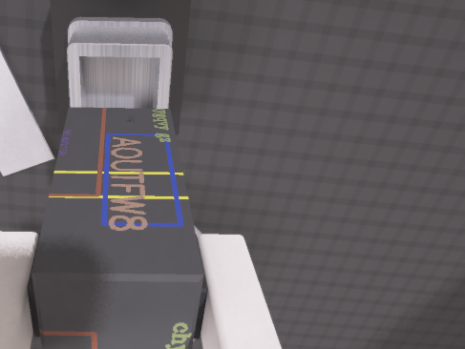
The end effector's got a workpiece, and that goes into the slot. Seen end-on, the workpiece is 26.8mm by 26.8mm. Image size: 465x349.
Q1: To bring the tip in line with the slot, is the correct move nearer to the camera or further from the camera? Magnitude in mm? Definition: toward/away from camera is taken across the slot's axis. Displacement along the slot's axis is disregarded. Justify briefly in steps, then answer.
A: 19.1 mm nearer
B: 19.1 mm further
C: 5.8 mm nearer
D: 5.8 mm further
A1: Tip at (118, 153), slot at (119, 97)
Gap along the axis ≈ 61.8 mm
Pushed straight in, it lands at (119, 82)
Its miss has a component of 15.3 px nearer to the camera
Scale that way ≈ 2.65 px/mm
Offset = 15.3 / 2.65 = 5.8 mm
So: D

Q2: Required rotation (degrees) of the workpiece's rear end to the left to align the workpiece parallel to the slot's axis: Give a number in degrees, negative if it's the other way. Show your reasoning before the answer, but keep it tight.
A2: Tip at (118, 153)
50 mm back along its center line: (117, 262)
If it were straight, that would be at (117, 261)
The difference has a component of 0.4 px to the right
At about 4.89 px/mm, that's 0.4 / 4.89 = 0.1 mm
Its rear end leans asin(0.1 / 50) = 0° that way
So: 0

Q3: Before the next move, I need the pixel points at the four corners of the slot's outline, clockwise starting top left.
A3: (79, 56), (160, 57), (155, 135), (82, 134)
